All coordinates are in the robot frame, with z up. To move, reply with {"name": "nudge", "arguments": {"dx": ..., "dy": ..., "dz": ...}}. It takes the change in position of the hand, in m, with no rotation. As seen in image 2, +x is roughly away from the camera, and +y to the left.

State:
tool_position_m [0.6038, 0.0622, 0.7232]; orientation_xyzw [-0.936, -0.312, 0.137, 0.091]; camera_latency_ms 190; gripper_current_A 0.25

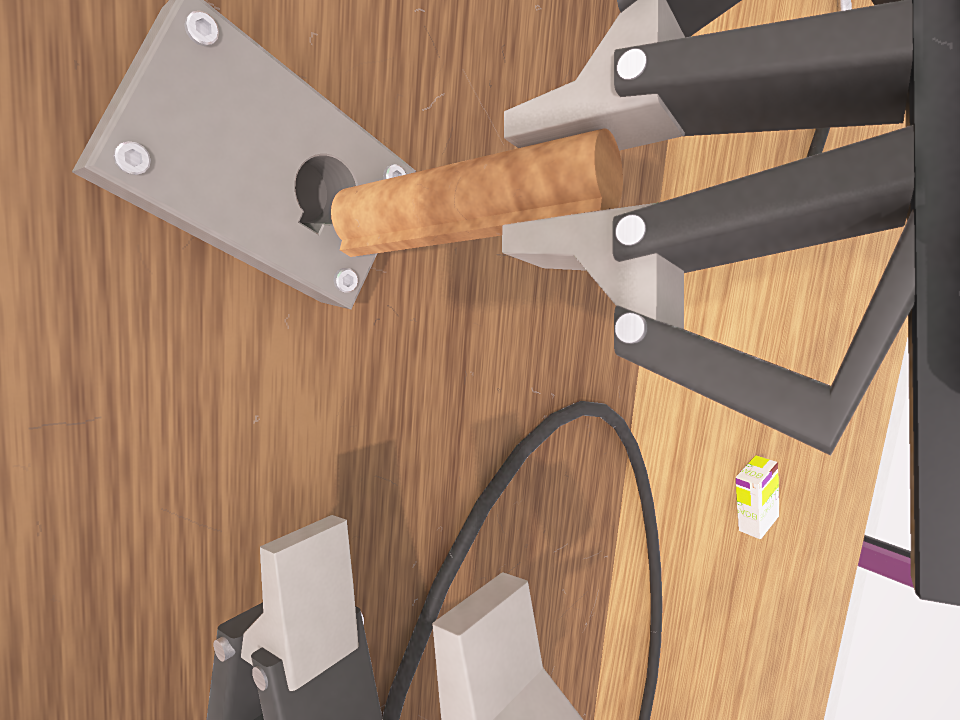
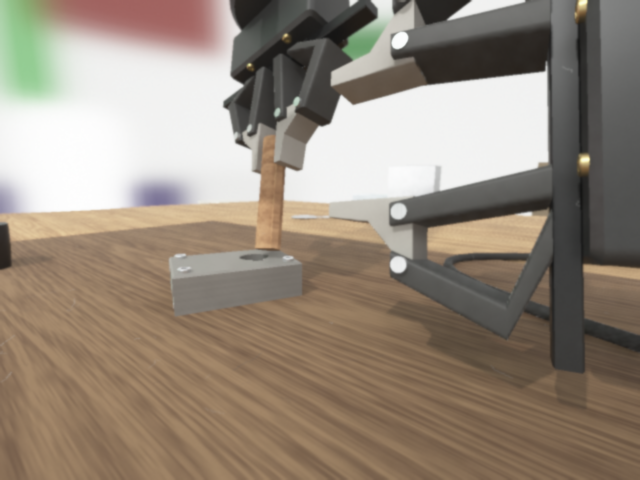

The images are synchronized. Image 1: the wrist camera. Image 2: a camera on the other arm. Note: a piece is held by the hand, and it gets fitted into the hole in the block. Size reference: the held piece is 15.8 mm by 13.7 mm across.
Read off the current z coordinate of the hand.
0.7232 m
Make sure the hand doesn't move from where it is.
{"name": "nudge", "arguments": {"dx": 0.0000, "dy": 0.0000, "dz": 0.0000}}
